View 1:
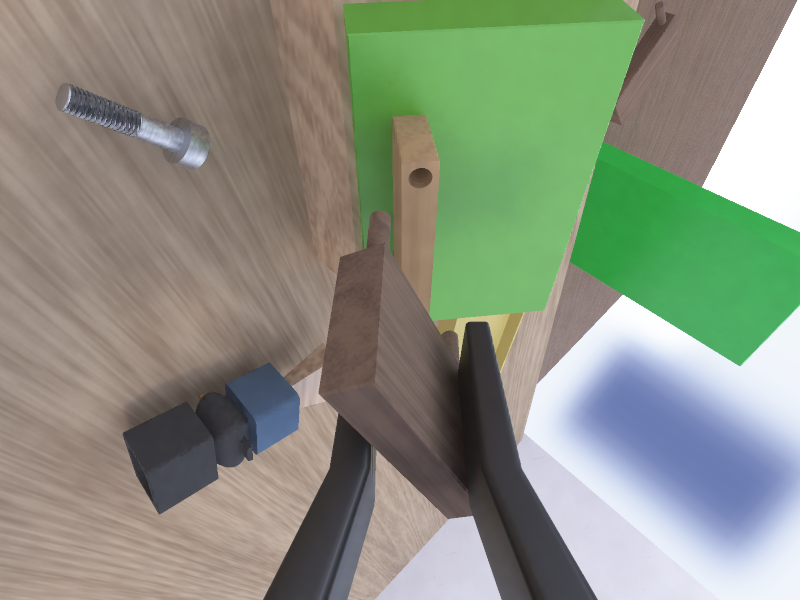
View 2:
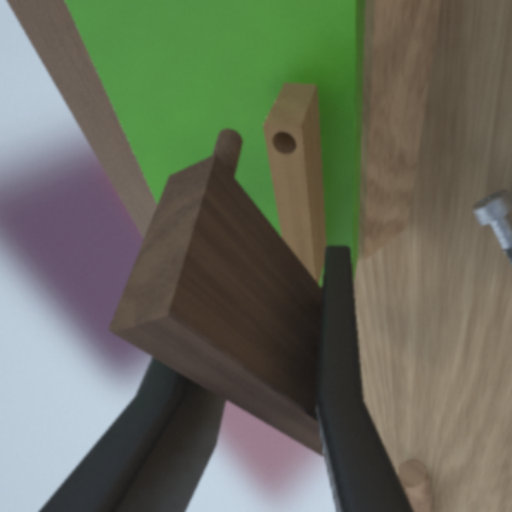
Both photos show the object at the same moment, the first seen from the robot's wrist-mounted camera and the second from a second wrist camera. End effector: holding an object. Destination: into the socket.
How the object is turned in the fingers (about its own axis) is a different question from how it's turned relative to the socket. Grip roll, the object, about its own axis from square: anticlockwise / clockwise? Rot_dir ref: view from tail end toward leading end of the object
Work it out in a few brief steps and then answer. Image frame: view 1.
Across its leading end, its midline runs from [410, 285] to [427, 280]
Square in the fingers, that would run from [409, 282] to [428, 283]
So it's rolled about 24° anticlockwise
So: Anticlockwise
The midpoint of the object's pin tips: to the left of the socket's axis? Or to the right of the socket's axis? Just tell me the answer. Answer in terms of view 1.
Left
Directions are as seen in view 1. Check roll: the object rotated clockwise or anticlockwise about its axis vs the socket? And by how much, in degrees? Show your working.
Across its leading end, its midline runs from [410, 285] to [427, 280]
Matched to the socket, that would run from [409, 282] to [428, 283]
So it's rolled about 24° anticlockwise
So: Anticlockwise, 24 degrees
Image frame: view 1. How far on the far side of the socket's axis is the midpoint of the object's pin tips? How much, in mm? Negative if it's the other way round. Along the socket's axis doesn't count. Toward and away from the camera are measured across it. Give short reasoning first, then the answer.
View 1: leading end at [419, 283], socket at [417, 253]
View 2: leading end at [289, 218], socket at [295, 225]
Let g be the gap along the axis, d the offset away from view 1's camera, and s the offset to the right in view 1
s ≈ -1.0 mm
In view 1 it looks 6.8 mm out along the axis: 0.7 g + 0.71 d = 6.8
In view 2 it looks -1.2 mm out along the axis: 0.68 g - 0.65 d + 0.35 s = -1.2
Solving: g = 4.1 mm, d = 5.6 mm
So: 5.6
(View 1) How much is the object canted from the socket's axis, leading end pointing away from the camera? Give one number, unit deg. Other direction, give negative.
3
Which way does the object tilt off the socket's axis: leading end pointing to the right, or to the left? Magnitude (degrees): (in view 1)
Right, 8 degrees
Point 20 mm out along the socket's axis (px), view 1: [431, 319]
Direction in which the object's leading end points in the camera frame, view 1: [0.03, -0.74, 0.68]
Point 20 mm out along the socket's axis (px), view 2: [275, 287]
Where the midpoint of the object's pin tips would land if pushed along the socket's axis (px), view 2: [293, 206]
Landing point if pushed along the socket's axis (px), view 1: [416, 270]
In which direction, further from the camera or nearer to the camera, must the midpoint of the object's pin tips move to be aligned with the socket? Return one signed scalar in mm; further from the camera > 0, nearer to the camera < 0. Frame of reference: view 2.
5.3
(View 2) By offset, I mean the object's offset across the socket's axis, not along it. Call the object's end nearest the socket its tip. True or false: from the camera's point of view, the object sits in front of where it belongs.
True
